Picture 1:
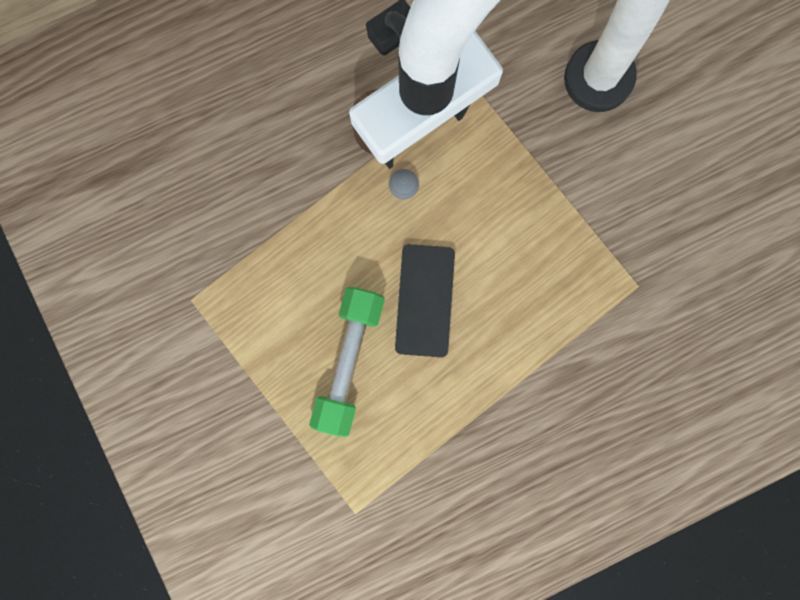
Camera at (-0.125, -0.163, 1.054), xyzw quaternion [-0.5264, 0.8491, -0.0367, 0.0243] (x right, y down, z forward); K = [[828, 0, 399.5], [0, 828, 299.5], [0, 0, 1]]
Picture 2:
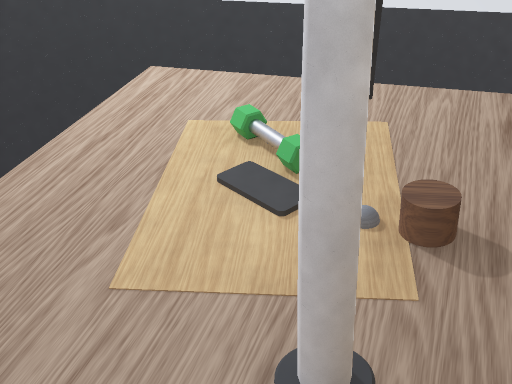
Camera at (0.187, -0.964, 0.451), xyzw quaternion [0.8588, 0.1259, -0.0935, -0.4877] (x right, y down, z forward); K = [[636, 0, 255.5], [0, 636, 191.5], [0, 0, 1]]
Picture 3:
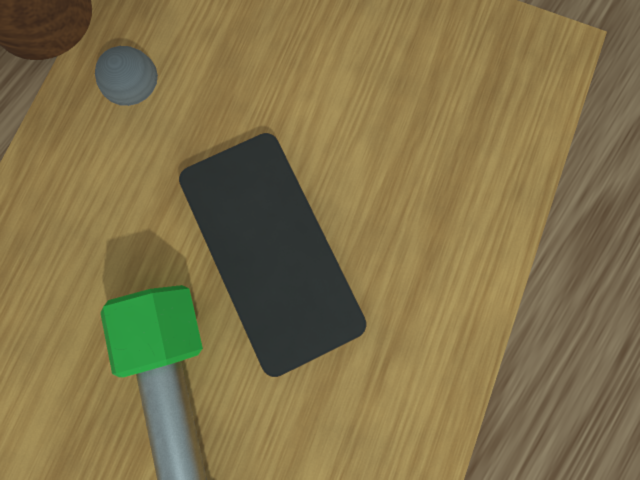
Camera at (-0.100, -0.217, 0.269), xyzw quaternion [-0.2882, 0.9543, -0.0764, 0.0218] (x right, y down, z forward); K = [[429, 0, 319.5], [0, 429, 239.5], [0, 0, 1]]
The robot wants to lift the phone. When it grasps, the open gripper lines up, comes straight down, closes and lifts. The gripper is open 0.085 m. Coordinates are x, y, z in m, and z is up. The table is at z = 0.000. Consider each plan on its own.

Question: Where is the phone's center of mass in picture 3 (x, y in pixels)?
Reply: (271, 250)

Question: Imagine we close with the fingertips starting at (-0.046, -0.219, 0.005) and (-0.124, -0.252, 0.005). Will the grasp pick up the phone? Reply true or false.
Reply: false

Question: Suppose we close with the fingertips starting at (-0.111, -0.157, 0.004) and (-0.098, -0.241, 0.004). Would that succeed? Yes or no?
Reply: No
